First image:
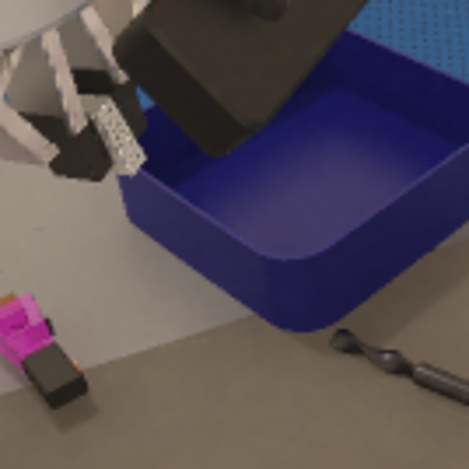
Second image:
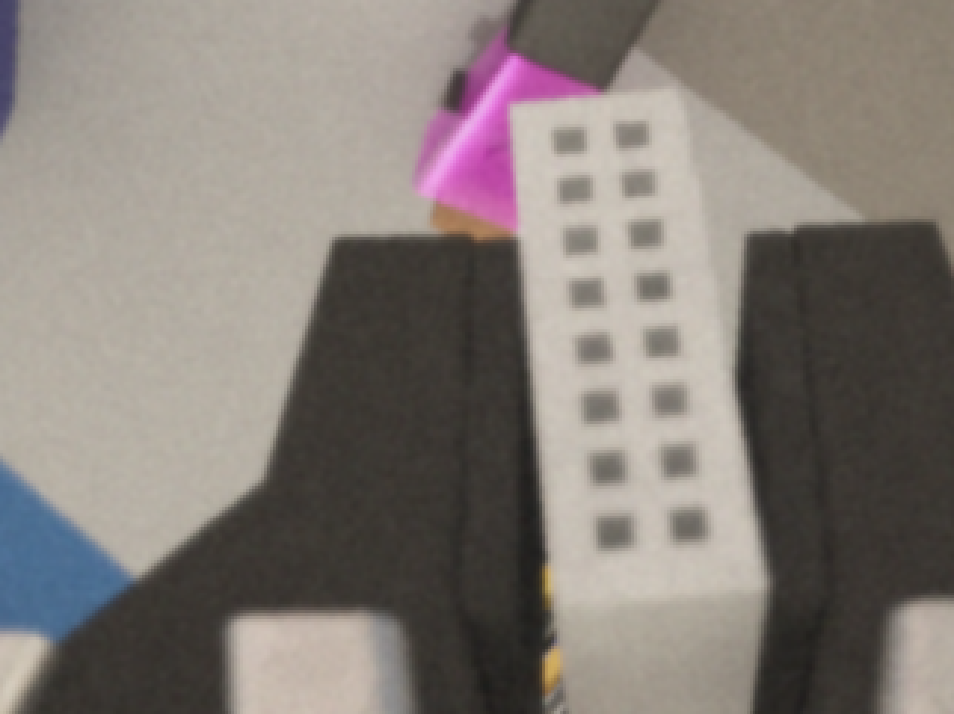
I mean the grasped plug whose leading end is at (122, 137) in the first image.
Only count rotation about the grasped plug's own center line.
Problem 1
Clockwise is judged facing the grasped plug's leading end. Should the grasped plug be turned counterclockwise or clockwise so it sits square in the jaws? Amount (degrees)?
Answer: Clockwise, 5.0 deg

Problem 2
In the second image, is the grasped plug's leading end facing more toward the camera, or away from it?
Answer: Toward

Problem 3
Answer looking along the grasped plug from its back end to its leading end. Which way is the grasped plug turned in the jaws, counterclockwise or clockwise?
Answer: Clockwise

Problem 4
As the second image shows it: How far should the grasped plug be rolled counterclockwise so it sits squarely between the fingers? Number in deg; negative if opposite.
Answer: -5.0

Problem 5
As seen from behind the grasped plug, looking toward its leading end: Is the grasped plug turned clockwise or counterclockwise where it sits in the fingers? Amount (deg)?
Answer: Clockwise, 5.0 deg
